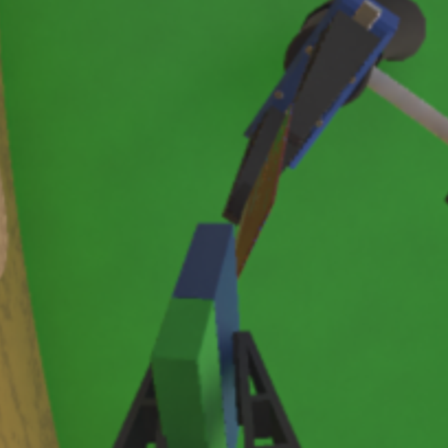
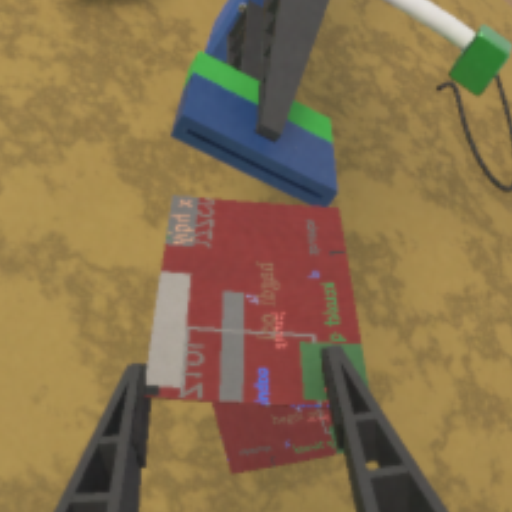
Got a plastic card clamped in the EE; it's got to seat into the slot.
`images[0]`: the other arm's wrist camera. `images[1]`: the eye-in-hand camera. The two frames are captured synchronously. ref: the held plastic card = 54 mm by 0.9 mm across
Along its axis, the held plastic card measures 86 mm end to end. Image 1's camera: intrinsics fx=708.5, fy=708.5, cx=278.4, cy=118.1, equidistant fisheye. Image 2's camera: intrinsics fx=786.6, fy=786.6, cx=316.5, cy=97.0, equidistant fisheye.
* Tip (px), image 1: [241, 269]
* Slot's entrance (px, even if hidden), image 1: [221, 318]
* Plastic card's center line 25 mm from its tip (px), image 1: [250, 229]
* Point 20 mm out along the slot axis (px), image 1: [230, 280]
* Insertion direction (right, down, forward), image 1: [-0.07, 0.34, -0.94]
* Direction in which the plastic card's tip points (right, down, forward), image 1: [-0.09, 0.37, -0.92]
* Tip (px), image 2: [256, 202]
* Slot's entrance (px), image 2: [255, 165]
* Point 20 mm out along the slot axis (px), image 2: [253, 196]
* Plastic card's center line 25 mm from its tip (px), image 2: [256, 249]
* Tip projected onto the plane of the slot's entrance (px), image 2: [258, 159]
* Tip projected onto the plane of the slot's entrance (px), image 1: [230, 319]
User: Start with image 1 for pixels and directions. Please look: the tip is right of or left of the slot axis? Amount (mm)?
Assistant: 3 mm right
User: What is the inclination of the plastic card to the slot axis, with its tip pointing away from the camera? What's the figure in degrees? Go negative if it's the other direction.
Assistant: 2
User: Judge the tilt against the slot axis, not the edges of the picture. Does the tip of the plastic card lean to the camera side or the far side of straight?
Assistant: It leans to the far side, by 2°.
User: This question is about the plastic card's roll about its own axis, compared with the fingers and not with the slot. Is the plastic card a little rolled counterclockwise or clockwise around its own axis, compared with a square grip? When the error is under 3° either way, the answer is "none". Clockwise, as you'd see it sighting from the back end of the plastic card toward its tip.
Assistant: Clockwise
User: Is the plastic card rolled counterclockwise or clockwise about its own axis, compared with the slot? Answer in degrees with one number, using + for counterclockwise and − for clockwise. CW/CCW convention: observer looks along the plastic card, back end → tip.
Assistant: 24
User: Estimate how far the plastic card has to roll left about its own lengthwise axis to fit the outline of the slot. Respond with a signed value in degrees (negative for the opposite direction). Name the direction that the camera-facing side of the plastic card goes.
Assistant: 24
